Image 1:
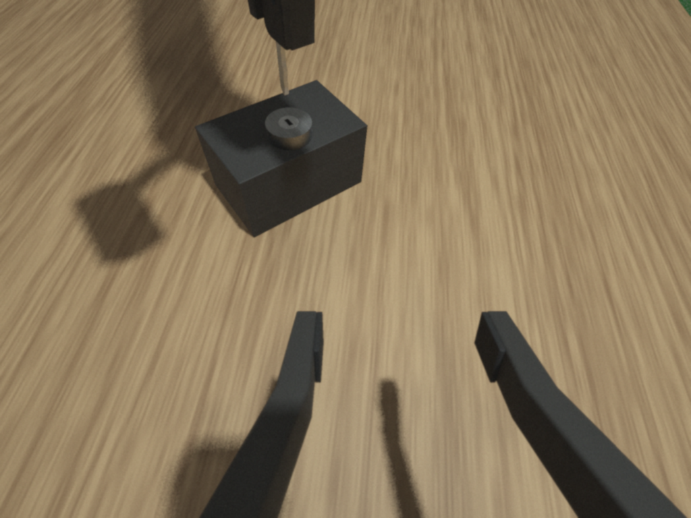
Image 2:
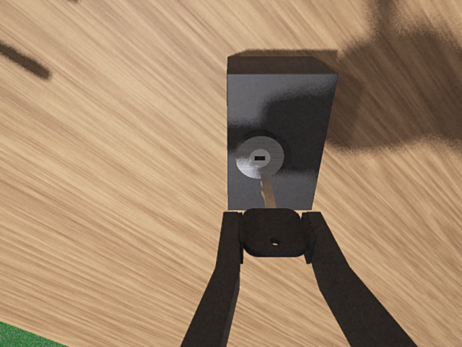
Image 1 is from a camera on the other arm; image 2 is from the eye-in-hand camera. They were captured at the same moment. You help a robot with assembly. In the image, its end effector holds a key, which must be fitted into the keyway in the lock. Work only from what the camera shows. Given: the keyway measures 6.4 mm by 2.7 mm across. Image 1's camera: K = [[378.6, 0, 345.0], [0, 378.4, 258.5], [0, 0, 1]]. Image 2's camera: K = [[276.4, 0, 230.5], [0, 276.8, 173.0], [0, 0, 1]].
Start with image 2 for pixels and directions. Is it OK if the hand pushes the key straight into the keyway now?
Yes. It's lined up and straight, so push it straight in.

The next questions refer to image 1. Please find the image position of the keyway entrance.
(288, 122)

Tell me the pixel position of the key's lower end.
(285, 93)

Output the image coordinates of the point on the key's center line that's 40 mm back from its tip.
(278, 17)

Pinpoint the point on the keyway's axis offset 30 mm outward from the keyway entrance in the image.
(283, 75)

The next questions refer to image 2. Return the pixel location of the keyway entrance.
(259, 158)

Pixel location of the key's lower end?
(263, 176)

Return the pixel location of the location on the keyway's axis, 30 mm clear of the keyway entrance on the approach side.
(265, 187)

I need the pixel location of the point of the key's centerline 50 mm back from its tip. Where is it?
(276, 248)

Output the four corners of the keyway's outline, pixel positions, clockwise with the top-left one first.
(254, 156), (265, 156), (265, 160), (254, 160)

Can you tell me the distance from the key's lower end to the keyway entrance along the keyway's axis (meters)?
0.0191 m

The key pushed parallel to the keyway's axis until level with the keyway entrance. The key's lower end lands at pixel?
(259, 158)

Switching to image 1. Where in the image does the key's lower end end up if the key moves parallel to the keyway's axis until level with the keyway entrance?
(288, 122)
